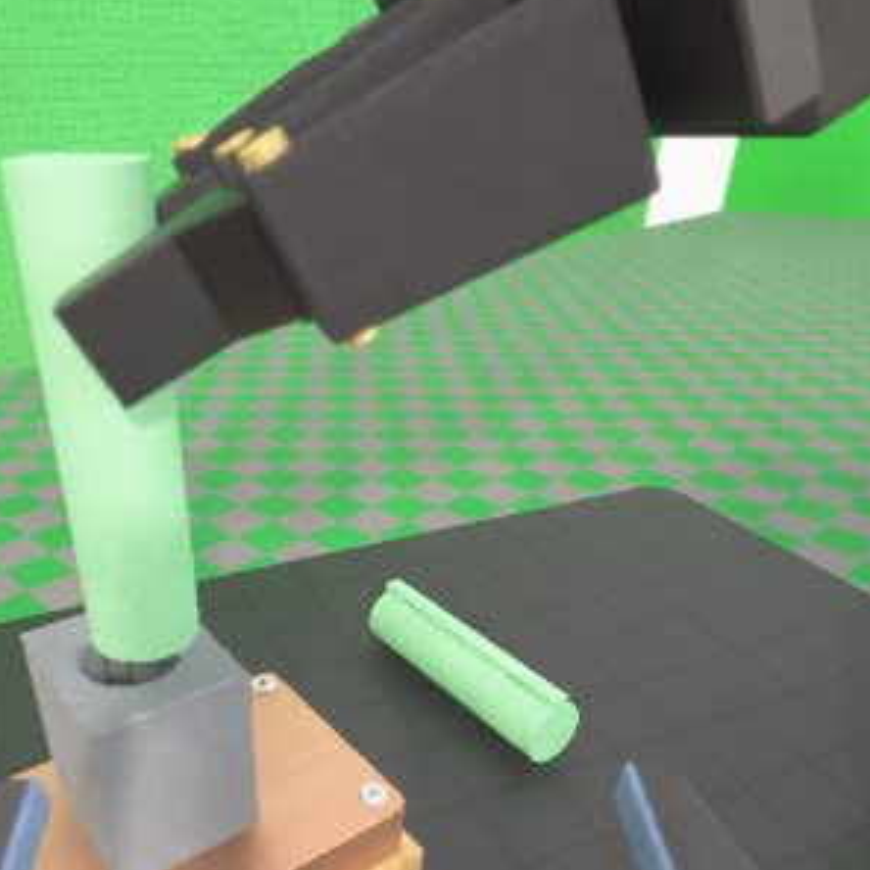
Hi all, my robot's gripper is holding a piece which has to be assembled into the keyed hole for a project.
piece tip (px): (146, 630)
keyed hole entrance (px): (130, 651)
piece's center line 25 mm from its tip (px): (125, 490)
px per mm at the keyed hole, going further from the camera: 3.2
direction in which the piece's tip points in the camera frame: [0.01, 0.84, 0.54]
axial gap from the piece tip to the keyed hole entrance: 11 mm
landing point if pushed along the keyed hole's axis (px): (153, 681)

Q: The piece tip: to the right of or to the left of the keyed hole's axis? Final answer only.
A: right

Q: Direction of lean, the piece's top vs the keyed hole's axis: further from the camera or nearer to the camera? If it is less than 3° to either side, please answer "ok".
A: ok

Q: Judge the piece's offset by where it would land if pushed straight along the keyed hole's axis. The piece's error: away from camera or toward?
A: Toward the camera.

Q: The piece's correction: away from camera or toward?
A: Away from the camera.
